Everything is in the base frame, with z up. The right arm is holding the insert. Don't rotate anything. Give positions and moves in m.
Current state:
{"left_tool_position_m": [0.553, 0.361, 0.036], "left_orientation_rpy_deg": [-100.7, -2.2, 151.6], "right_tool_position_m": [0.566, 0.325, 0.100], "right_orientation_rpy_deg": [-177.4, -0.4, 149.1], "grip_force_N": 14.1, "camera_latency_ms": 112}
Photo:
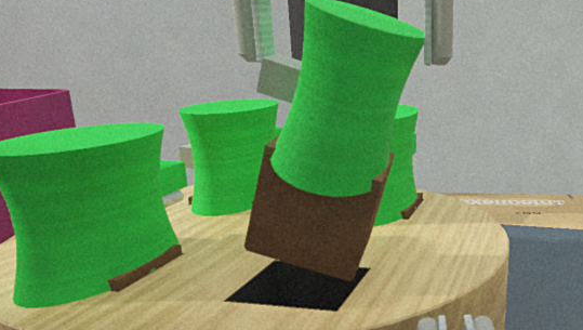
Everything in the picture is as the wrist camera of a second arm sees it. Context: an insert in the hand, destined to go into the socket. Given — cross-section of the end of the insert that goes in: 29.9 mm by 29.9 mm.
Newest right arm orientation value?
[-177.4, -0.4, 149.1]
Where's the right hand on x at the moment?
0.566 m
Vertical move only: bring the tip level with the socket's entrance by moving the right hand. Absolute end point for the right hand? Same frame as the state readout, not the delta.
[0.566, 0.325, 0.091]
